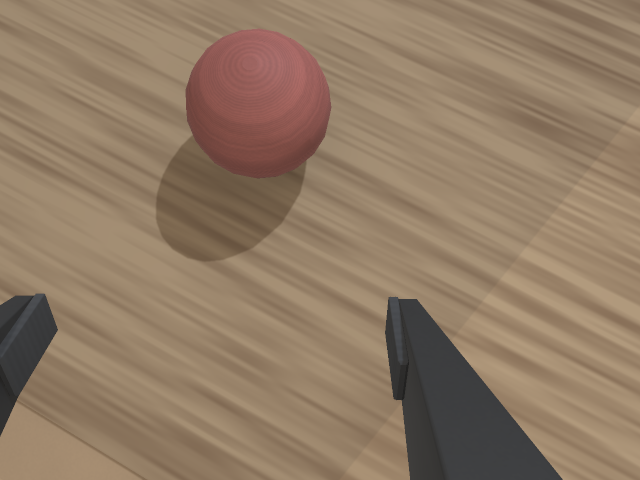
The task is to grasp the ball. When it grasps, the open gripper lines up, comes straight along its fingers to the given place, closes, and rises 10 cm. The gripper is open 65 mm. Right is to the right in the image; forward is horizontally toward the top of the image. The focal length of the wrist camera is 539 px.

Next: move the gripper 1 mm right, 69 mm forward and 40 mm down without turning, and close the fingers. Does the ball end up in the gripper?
Yes.
